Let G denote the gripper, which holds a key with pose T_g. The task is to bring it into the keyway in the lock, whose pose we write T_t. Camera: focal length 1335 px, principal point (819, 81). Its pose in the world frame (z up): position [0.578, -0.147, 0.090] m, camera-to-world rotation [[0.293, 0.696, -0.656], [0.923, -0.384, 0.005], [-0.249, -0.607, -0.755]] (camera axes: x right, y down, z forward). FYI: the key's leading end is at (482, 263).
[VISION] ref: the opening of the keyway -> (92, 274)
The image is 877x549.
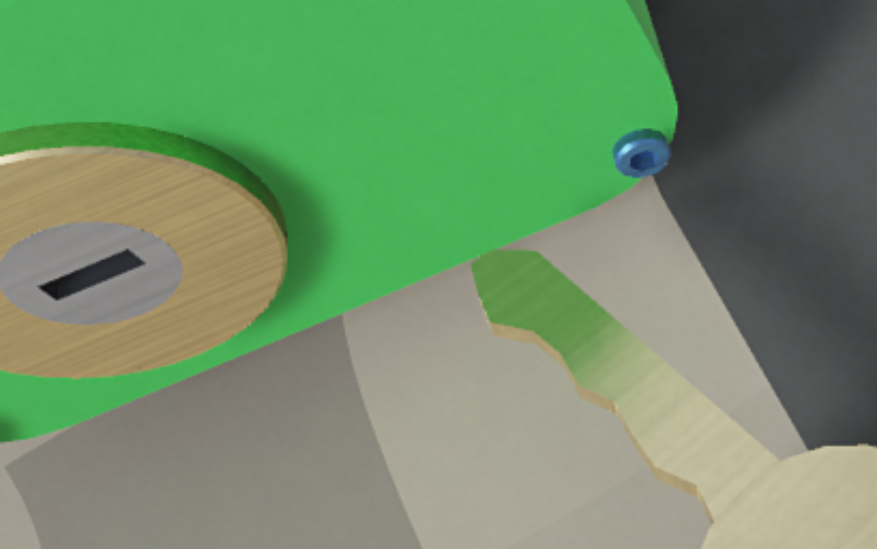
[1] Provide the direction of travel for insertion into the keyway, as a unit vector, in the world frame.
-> [-1.00, 0.00, 0.00]

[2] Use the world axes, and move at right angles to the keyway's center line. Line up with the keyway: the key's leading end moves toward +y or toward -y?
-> -y

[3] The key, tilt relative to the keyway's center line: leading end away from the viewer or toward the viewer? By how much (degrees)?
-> away, 11°

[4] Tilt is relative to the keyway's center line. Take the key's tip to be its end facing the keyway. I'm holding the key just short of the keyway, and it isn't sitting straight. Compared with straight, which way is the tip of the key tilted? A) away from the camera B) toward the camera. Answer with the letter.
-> A

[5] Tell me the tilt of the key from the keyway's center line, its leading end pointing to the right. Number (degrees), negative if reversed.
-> -28

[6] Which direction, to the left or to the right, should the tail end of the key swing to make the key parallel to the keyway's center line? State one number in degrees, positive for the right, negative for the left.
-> -28

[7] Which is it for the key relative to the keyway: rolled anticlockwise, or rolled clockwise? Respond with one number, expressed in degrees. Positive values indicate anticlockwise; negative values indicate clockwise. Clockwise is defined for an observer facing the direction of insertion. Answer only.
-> -17

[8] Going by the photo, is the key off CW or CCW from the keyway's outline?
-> It's off 17° CW.

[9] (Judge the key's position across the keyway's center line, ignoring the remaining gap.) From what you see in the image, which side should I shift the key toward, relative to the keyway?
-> The left

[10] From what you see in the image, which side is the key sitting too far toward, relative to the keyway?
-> The right
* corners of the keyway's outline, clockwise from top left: (36, 286), (128, 248), (146, 263), (56, 300)
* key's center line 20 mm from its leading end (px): (630, 397)
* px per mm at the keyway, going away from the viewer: 7.6
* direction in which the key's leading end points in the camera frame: [-0.72, -0.47, 0.51]
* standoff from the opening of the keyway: 4.9 mm
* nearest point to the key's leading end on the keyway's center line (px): (88, 322)
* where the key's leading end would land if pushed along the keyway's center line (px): (475, 220)
